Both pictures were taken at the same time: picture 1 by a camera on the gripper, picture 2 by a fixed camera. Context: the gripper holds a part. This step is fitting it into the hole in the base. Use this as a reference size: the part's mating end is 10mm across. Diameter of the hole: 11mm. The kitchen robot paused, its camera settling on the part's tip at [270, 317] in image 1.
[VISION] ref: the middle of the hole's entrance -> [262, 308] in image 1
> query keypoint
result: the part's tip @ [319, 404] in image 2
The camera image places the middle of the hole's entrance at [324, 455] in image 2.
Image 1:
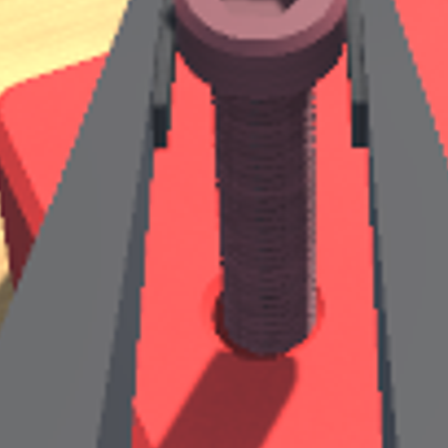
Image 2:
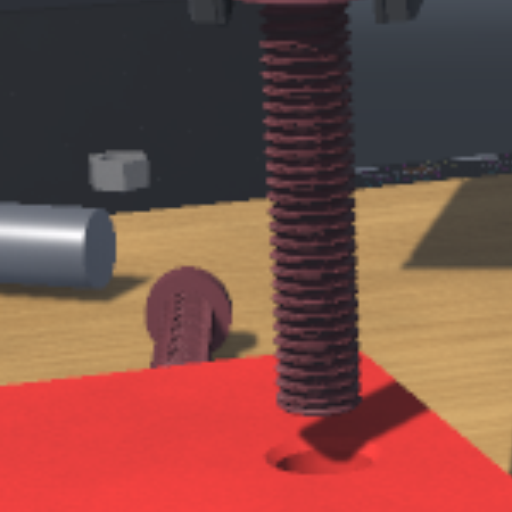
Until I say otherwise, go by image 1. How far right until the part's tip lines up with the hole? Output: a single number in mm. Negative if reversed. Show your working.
Tip at [270, 317], hole at [262, 308]
Gap along the axis ≈ 4.6 mm
Pushed straight in, it lands at [270, 342]
Its miss has a component of 7.3 px right
Scale that way ≈ 9.39 px/mm
Offset = 7.3 / 9.39 = 0.8 mm
Final answer: -0.8

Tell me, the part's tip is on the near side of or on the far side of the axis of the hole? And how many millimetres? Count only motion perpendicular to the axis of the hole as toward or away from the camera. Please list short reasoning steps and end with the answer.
Image 1: tip at [270, 317], hole at [262, 308]
Image 2: tip at [319, 404], hole at [324, 455]
Let g be the gap along the axis, d the offset away from image 1's camera, and s the offset to the right in image 1
s ≈ 0.8 mm
In image 1 it looks -0.9 mm out along the axis: 0.57 g + 0.82 d = -0.9
In image 2 it looks 5.8 mm out along the axis: 0.95 g - 0.32 d + 0.03 s = 5.8
Solving: g = 4.6 mm, d = -4.3 mm
Final answer: near side, 4.3 mm
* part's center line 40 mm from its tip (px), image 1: [262, 67]
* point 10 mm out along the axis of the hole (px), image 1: [260, 253]
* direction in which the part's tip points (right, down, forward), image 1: [0.00, 0.73, 0.68]
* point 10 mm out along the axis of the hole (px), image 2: [321, 368]
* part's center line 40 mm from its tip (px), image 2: [305, 38]
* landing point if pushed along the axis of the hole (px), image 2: [320, 442]
